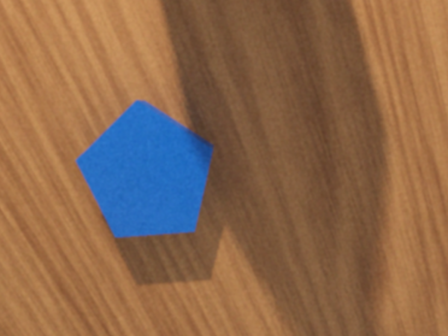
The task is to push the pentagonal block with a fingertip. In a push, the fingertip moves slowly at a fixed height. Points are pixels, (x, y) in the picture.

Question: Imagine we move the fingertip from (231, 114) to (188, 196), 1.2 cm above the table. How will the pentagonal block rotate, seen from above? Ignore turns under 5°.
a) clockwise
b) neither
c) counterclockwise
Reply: a
